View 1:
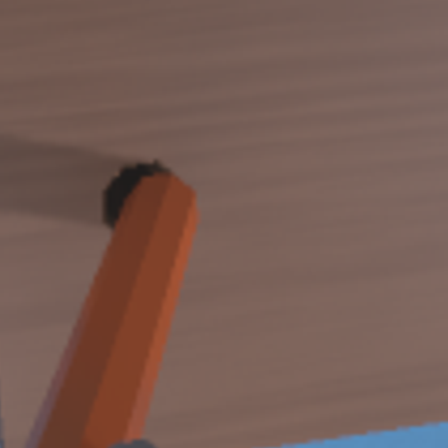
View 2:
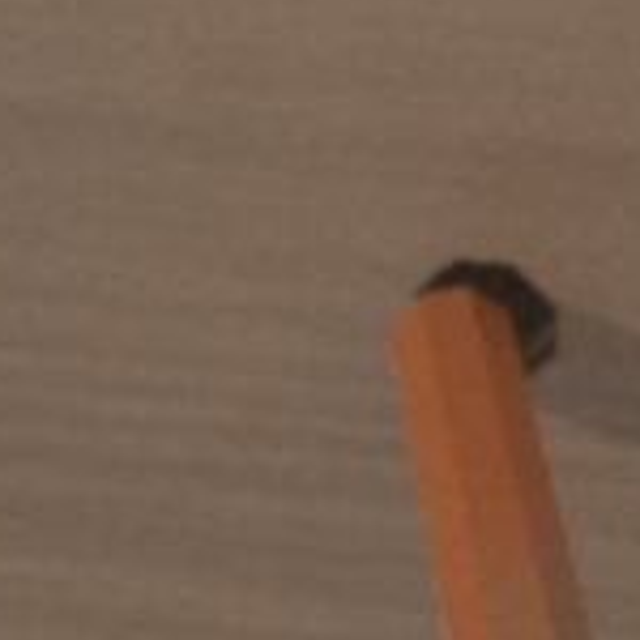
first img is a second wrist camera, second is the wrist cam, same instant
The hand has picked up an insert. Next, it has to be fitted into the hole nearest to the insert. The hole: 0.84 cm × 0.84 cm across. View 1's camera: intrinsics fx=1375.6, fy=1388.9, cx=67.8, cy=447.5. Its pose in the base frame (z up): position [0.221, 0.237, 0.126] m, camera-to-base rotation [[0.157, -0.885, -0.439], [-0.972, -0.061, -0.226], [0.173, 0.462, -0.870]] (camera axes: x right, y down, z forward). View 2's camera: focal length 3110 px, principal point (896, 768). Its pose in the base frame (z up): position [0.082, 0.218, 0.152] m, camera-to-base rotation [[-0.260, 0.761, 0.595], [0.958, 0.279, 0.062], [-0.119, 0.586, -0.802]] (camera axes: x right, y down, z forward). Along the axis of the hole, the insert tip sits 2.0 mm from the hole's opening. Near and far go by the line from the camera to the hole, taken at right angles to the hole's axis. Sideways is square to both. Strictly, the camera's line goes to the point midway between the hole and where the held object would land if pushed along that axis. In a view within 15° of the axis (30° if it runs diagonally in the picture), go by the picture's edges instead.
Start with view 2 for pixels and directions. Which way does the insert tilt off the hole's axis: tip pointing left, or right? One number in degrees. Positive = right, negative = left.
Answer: -18.1
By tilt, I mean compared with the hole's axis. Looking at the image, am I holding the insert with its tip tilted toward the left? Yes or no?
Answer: Yes
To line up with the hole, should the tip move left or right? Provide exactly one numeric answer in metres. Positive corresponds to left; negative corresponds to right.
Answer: -0.002
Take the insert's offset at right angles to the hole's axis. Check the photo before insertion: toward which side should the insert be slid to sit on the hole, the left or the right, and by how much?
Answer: The right, 2 mm
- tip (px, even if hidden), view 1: (163, 207)
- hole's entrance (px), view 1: (143, 203)
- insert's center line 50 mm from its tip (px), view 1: (90, 425)
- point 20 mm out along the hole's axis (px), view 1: (190, 269)
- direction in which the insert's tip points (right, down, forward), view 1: [0.17, -0.47, 0.86]
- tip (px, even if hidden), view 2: (451, 339)
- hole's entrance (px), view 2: (486, 326)
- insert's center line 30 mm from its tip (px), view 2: (514, 615)
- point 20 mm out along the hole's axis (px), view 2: (405, 495)
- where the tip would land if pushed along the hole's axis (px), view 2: (458, 324)
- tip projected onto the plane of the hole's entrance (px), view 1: (158, 201)
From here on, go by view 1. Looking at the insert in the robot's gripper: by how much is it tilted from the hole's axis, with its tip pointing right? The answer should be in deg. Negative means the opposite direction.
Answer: +19.7
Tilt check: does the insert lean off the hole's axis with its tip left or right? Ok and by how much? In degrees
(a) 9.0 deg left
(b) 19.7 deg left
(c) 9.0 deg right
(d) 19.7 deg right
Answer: d
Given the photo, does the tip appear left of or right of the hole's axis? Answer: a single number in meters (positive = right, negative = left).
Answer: +0.002
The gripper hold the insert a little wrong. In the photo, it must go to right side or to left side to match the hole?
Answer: Left side
